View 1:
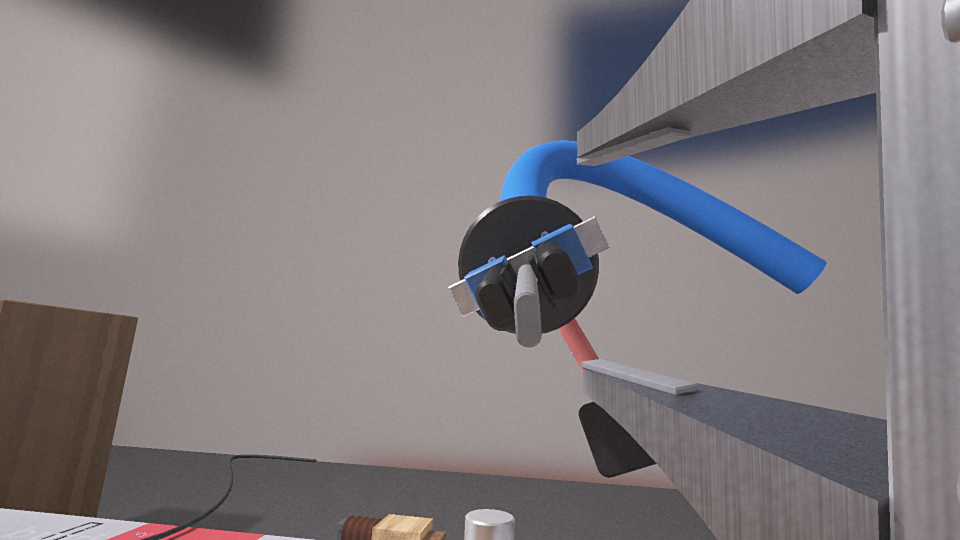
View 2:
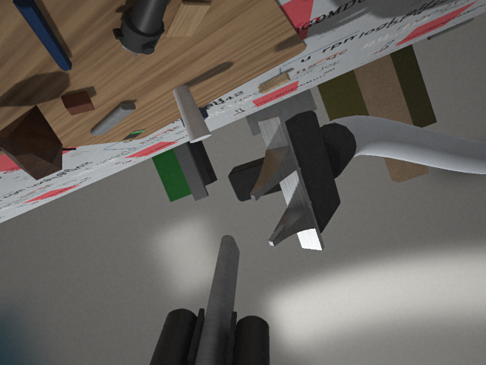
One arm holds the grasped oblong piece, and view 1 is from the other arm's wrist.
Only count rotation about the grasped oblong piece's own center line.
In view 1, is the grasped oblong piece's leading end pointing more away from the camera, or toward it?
toward

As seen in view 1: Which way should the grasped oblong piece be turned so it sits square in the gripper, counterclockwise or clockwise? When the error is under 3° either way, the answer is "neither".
counterclockwise
